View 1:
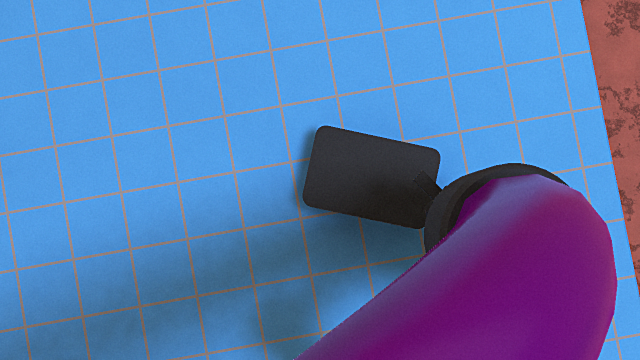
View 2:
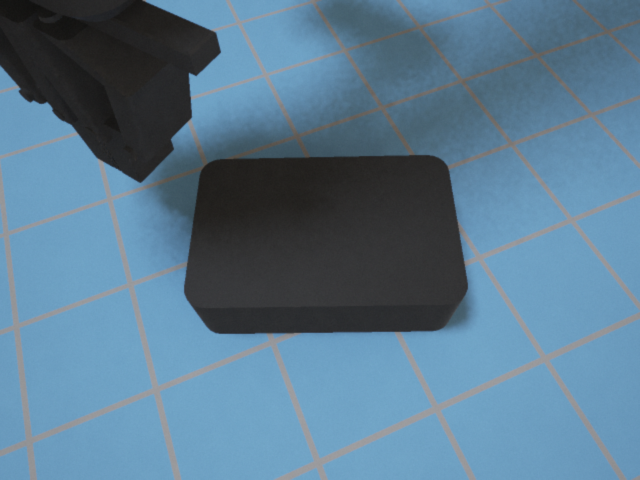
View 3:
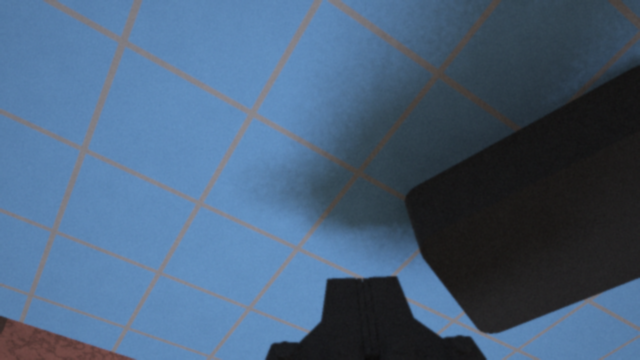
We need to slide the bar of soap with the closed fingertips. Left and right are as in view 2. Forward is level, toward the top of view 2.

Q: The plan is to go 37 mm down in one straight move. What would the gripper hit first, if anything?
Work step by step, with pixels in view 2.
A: Path of the gripper's tip: [135, 152] to [166, 208]
Height above the table: 35 mm to -2 mm
After 23 mm, a finger hits the bar of soap at [201, 173].
Answer: The bar of soap
